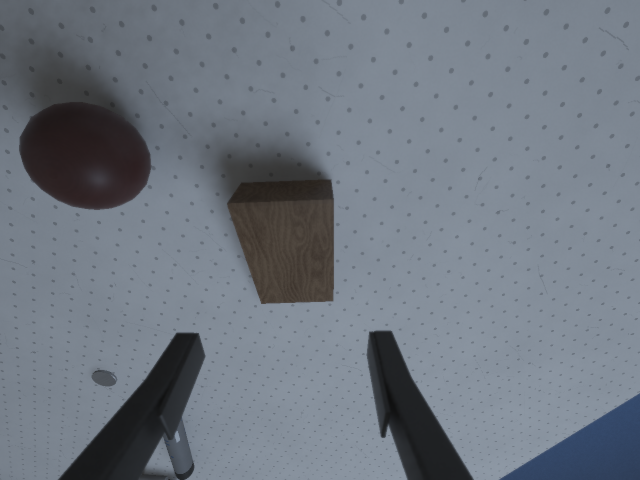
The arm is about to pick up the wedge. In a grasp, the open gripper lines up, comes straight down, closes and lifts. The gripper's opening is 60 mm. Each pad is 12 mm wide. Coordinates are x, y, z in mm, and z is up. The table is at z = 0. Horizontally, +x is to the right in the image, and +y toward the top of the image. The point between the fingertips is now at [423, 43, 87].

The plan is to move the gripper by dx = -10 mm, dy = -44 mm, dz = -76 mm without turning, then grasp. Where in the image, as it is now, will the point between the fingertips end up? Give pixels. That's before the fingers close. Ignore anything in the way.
[285, 297]

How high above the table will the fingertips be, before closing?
10 mm

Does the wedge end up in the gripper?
No.

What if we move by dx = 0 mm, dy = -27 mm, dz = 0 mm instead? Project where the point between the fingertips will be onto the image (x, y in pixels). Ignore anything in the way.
[289, 390]

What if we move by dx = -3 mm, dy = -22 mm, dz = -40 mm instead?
[289, 312]

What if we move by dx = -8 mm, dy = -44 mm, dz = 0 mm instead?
[273, 413]

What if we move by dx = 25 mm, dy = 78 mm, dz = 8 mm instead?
[378, 113]
